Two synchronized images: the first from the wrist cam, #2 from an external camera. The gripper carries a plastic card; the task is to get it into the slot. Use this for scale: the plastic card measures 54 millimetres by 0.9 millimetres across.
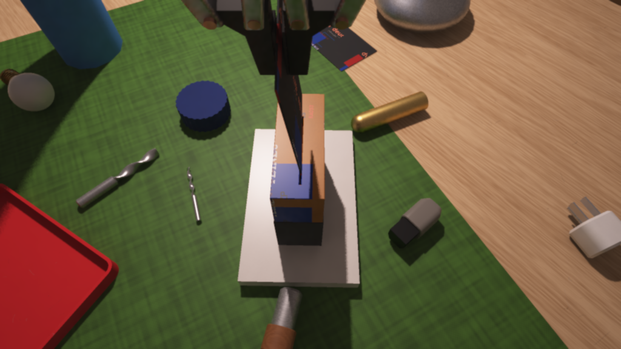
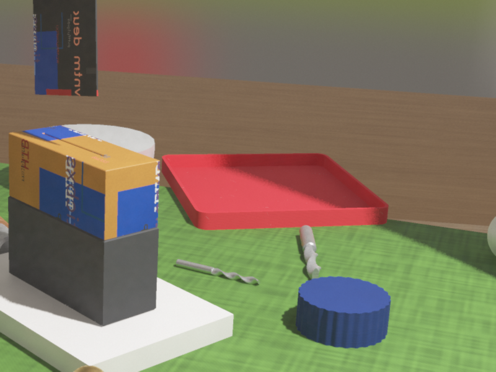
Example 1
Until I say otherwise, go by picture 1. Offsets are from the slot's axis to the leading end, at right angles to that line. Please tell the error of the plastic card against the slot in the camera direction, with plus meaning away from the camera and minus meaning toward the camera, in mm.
-6.1 mm

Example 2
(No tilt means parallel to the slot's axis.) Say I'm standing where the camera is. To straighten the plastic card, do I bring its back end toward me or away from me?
Away

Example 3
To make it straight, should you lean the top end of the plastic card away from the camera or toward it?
away

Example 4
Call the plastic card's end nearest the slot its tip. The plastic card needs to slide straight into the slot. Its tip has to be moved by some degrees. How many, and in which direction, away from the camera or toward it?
9 degrees, toward the camera.

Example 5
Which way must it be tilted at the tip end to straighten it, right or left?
left
